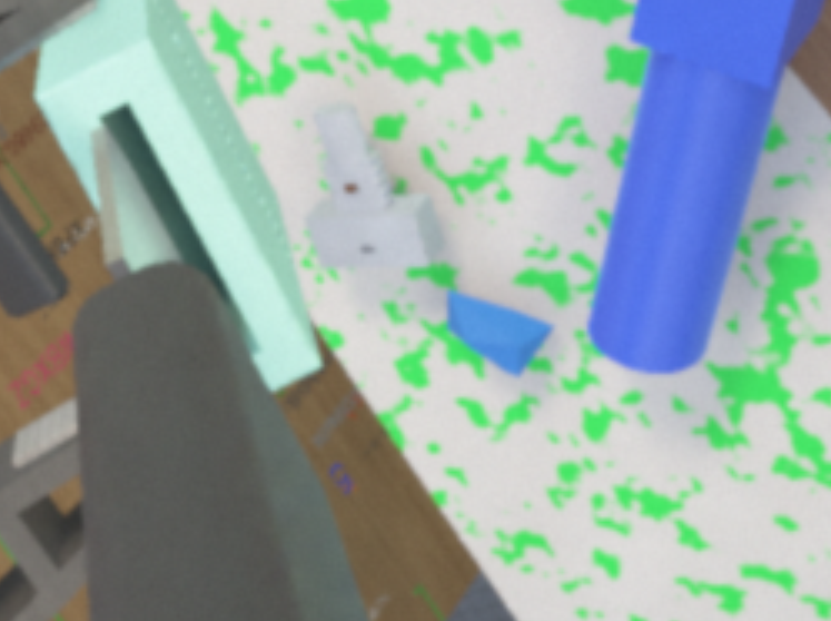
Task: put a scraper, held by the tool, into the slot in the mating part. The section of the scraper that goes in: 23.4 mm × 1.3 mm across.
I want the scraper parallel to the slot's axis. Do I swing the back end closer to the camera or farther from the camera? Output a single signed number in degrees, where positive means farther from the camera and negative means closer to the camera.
1.2

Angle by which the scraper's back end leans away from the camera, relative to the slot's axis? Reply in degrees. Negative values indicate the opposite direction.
-1.2

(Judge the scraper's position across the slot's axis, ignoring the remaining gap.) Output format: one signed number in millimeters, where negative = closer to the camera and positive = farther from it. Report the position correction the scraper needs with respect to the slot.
2

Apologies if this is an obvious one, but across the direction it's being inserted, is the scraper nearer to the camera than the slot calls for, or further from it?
nearer

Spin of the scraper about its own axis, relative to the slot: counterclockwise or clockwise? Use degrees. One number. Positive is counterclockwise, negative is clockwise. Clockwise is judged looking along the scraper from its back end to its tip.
0.1

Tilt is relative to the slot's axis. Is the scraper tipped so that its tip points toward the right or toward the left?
Its tip points toward the left.

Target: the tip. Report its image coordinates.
(159, 227)

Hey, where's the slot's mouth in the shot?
(181, 236)

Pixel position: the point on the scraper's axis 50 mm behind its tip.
(203, 430)

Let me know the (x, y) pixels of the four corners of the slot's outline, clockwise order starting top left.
(97, 116), (128, 100), (262, 350), (232, 365)

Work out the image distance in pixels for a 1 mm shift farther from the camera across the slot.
11.3

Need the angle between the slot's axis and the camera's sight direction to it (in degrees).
16.4°

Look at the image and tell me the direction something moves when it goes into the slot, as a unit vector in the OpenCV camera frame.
[0.00, -0.35, 0.94]

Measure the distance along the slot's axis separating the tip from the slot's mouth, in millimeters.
3 mm

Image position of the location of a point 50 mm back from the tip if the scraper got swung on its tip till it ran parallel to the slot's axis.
(175, 447)

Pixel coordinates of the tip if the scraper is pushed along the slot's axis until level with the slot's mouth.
(159, 218)
